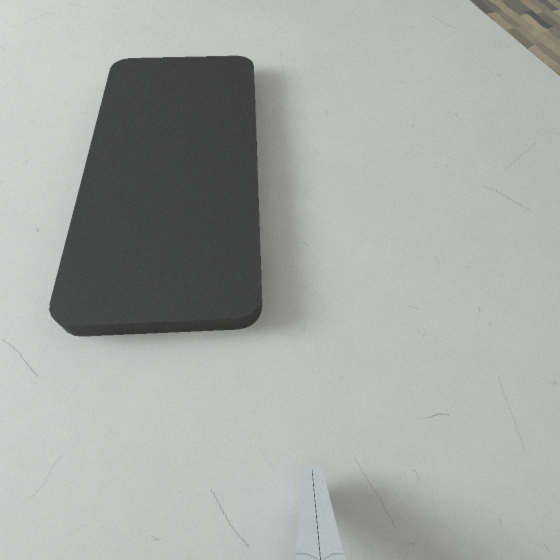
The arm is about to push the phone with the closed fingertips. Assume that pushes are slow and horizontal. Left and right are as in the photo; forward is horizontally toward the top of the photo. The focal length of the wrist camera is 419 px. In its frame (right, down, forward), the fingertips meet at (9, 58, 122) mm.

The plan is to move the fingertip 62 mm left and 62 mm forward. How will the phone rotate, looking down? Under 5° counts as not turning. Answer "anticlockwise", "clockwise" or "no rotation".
clockwise
